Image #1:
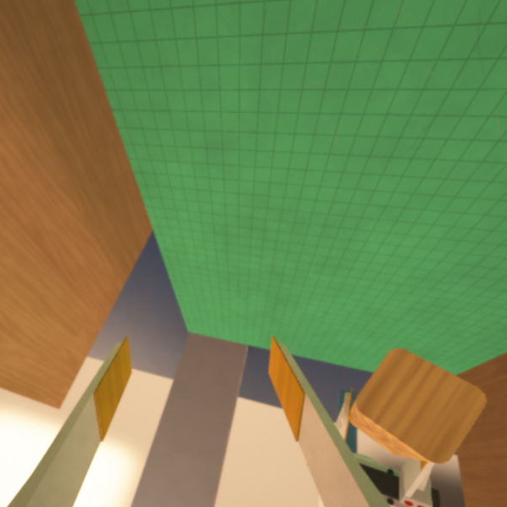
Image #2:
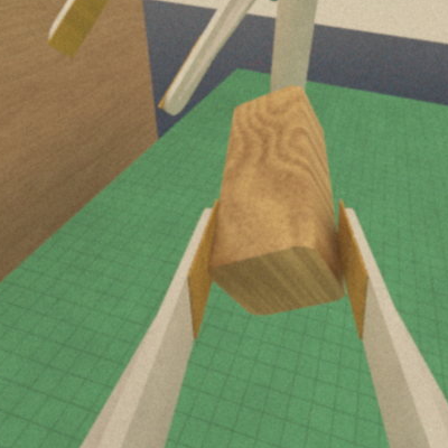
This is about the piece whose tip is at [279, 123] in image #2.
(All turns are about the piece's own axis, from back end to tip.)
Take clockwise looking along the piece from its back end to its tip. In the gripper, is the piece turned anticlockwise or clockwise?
anticlockwise

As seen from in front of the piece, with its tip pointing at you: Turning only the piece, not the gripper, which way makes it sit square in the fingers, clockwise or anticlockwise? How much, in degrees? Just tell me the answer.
24.2° anticlockwise

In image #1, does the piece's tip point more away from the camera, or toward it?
toward
